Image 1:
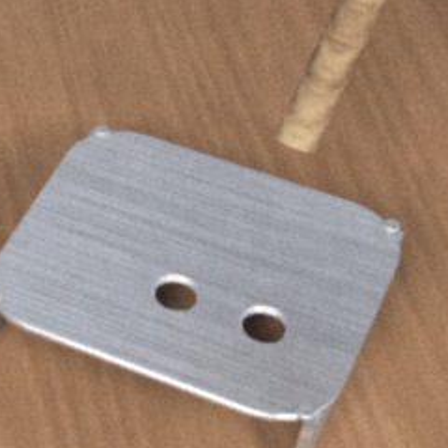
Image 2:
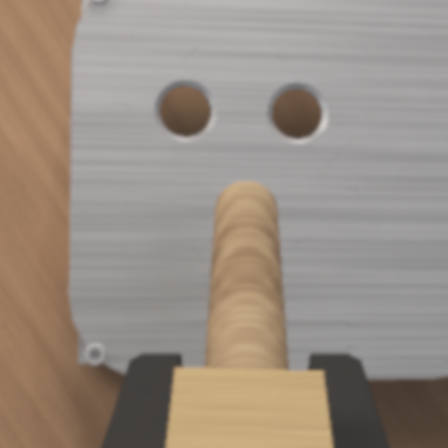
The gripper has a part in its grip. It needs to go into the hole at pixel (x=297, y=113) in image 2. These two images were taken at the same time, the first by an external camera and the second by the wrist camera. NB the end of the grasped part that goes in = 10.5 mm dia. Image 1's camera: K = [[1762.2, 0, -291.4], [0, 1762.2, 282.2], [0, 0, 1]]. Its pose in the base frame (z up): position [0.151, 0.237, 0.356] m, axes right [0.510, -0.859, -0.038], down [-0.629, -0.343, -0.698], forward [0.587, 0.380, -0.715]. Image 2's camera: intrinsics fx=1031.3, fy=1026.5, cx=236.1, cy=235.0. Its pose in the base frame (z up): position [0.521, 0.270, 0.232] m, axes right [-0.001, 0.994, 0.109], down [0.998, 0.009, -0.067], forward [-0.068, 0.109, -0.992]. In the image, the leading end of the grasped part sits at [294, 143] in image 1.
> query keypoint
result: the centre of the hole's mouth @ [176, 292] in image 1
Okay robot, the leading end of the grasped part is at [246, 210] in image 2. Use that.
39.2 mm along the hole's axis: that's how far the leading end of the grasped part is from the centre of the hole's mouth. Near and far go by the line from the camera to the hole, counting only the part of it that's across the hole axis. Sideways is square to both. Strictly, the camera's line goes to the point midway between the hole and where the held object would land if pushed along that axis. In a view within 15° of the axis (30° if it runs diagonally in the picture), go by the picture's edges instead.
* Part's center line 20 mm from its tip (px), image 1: [329, 69]
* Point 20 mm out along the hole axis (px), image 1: [188, 237]
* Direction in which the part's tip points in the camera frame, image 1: [-0.30, 0.88, 0.37]
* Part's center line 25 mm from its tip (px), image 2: [246, 278]
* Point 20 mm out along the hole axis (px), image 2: [315, 93]
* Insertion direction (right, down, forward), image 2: [-0.11, 0.07, 0.99]
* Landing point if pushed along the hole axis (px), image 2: [223, 227]
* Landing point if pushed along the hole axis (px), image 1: [264, 255]

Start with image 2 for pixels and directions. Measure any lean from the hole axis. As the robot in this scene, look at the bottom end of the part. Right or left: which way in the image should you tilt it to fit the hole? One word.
left

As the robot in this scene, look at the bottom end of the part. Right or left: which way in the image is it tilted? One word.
right

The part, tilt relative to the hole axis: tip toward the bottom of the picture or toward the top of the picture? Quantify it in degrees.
29° up

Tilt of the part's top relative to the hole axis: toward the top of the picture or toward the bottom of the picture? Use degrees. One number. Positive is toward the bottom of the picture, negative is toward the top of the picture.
+29

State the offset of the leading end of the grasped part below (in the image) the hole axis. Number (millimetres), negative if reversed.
+24.2

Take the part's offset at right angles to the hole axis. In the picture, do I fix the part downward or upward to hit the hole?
Fix it upward in the picture.

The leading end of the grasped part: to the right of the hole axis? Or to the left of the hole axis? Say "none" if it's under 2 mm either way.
Left

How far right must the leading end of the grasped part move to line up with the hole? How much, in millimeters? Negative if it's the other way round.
+15.5
